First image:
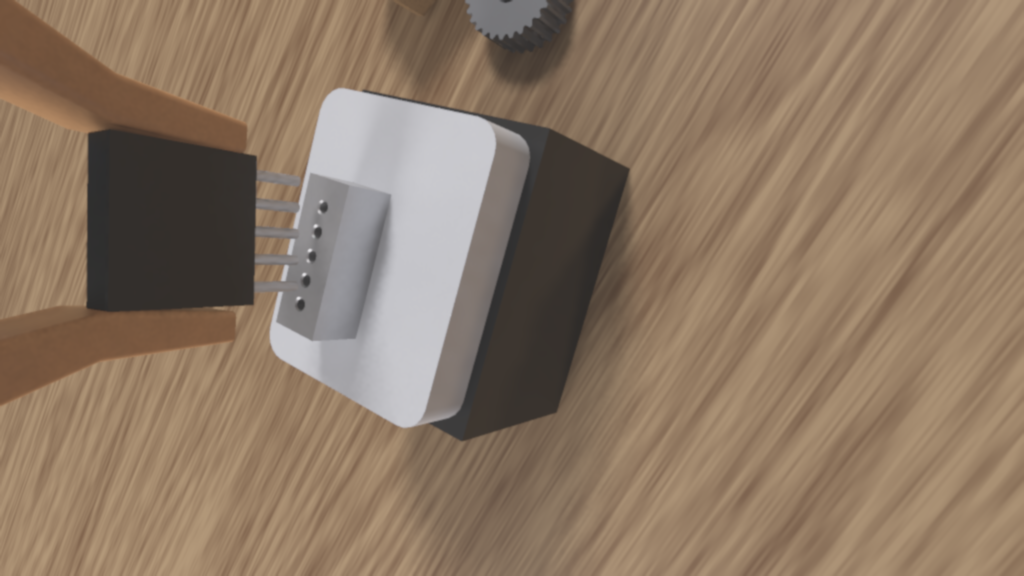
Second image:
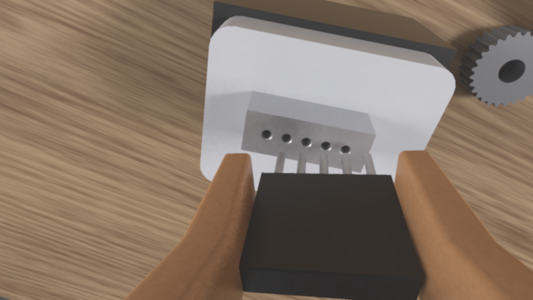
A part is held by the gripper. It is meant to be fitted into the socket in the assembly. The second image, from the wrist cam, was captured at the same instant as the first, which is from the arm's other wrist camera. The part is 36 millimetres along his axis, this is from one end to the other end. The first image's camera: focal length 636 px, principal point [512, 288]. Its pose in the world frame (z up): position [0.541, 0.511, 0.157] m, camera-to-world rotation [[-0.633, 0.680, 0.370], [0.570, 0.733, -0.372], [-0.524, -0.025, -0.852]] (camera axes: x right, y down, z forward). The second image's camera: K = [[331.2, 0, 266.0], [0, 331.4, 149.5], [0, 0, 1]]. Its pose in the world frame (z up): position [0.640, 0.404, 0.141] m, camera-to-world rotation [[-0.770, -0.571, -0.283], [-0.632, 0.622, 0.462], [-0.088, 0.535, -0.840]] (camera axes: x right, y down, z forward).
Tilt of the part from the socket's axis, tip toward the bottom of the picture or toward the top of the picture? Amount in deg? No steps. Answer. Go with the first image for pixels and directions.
up, 3 deg
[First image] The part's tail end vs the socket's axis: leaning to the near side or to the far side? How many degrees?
0 deg
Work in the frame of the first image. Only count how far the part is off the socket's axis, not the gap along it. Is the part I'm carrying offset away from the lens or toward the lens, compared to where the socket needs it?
It's offset toward the lens.
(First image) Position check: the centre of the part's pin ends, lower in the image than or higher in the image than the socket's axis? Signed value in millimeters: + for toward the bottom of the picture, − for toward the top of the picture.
-4
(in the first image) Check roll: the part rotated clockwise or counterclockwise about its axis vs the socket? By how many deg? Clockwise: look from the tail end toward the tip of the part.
counterclockwise, 14 deg
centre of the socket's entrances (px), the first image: [311, 256]
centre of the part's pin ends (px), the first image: [295, 233]
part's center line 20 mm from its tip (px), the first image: [198, 227]
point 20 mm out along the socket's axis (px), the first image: [220, 248]
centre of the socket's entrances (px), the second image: [306, 142]
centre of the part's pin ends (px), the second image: [323, 156]
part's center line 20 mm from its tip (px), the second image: [324, 213]
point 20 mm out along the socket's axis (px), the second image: [307, 193]
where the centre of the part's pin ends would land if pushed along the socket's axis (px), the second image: [322, 145]
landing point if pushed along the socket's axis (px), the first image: [315, 236]
